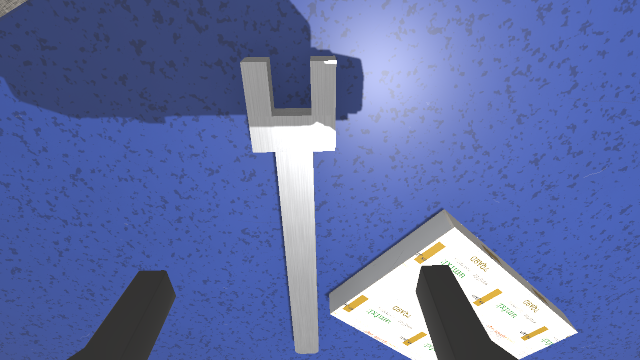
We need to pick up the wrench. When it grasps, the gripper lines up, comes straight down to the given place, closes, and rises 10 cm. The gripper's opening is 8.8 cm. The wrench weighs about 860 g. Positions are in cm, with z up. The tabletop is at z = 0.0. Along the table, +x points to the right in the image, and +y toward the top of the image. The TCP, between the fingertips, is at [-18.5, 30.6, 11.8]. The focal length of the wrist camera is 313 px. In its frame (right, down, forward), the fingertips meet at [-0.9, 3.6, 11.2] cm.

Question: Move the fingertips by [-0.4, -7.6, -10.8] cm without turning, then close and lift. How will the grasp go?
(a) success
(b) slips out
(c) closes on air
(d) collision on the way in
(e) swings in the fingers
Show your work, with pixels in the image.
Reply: Open fingertips: [245, 237] and [358, 235]
Their height above the table: 1.0 cm
Way in: clear.
The fingers overlap it by 0.4 cm from their tips.
Width at the pads: 2.3 cm
Once gripped, the pads press on it head-on.
Weight: about 860 g
Center of mass: [300, 233], 0.0 cm horizontally from the middle of where it's gripped
The pads can hold that.
Answer: a

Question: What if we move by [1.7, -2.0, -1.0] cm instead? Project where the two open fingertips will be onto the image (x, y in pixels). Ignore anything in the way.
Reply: [234, 297] and [444, 294]

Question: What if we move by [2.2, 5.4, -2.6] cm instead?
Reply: [226, 114] and [486, 109]

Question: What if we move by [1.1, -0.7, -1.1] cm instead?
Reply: [214, 273] and [434, 269]

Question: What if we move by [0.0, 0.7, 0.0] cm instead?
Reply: [166, 270] and [421, 266]

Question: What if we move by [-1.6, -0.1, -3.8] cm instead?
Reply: [168, 218] and [360, 215]

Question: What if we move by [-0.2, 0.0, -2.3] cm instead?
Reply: [188, 240] and [398, 236]

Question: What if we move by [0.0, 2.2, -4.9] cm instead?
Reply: [202, 162] and [396, 159]
